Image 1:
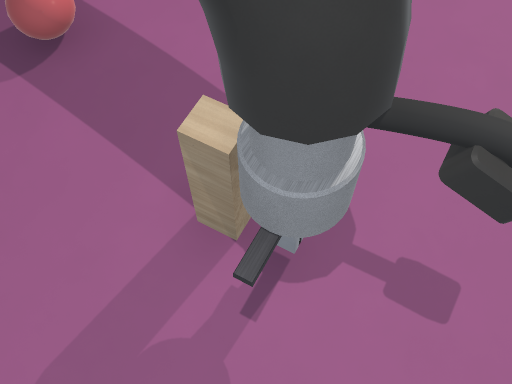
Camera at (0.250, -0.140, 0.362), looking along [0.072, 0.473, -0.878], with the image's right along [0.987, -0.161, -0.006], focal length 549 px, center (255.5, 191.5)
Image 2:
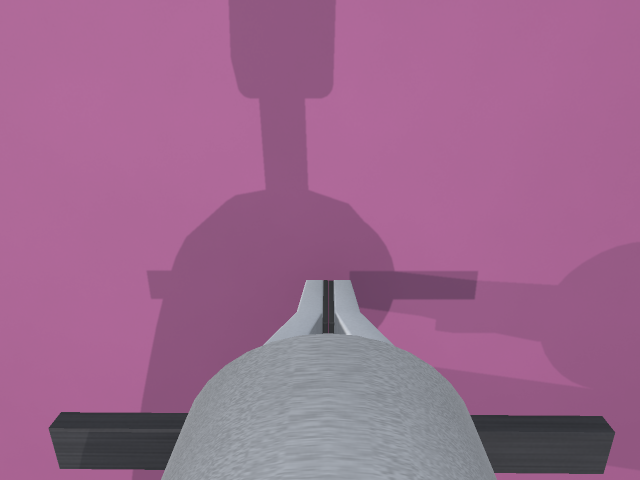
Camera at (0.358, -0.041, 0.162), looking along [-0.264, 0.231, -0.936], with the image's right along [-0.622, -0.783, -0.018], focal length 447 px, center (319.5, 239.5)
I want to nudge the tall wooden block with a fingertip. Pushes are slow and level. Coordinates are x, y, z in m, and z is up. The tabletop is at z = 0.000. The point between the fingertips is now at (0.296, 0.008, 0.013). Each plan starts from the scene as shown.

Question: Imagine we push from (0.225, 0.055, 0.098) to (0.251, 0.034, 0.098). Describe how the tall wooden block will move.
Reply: It starts to tip over.

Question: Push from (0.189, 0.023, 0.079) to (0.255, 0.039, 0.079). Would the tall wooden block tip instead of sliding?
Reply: Yes.
